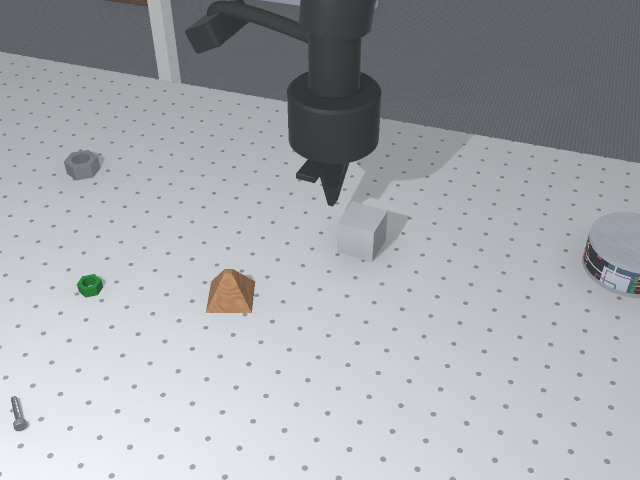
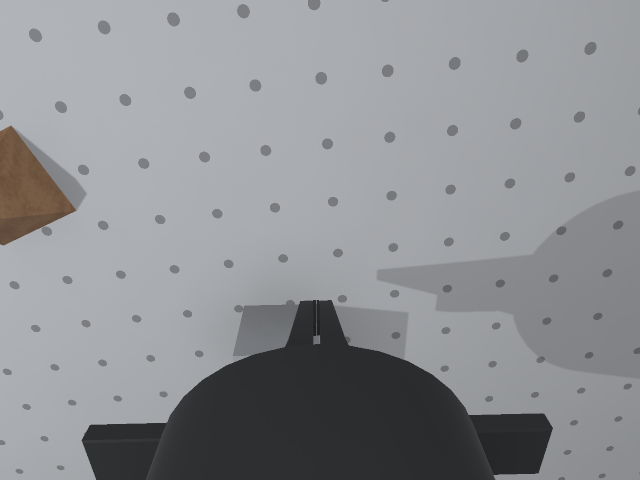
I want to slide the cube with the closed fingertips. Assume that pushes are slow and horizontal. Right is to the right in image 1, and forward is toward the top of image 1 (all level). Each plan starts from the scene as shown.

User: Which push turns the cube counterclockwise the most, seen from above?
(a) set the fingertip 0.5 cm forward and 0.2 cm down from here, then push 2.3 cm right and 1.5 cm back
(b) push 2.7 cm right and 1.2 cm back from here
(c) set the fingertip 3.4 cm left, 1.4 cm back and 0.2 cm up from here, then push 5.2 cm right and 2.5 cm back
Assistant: (c)

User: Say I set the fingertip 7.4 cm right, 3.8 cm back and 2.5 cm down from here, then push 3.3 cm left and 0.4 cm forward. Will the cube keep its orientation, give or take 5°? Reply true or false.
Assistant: true

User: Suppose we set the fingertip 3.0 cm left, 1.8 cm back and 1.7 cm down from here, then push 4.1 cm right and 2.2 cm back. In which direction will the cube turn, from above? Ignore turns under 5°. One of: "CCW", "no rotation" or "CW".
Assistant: CCW

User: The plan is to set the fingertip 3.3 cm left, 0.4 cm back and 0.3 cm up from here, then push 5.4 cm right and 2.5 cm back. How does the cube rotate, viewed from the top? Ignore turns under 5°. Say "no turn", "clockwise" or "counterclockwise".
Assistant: no turn

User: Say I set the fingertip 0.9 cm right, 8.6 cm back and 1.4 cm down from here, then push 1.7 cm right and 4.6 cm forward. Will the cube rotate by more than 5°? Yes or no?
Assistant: No

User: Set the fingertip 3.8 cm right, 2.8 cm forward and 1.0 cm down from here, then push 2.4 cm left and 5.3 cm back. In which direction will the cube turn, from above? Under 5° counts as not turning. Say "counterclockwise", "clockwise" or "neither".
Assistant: counterclockwise

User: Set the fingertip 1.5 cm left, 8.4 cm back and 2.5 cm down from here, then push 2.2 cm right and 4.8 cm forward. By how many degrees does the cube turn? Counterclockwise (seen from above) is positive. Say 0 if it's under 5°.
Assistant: -19

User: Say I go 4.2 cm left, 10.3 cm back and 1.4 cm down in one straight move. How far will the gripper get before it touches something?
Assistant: All the way

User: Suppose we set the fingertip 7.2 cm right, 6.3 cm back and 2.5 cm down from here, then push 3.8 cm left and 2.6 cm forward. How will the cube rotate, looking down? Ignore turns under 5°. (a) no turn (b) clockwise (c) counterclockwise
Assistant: a

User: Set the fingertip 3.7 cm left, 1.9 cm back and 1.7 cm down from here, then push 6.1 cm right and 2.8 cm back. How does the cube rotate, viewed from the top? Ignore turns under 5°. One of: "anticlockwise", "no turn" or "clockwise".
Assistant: anticlockwise

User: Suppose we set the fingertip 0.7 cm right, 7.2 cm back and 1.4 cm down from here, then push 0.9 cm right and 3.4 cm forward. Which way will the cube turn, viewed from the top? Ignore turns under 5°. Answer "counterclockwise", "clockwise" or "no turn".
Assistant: clockwise

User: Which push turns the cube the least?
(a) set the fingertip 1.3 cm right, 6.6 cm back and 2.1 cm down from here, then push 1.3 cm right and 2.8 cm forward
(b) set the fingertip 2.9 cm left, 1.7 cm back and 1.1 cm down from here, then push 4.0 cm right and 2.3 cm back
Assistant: (a)

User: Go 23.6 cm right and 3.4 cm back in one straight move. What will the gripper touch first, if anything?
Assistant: The cube
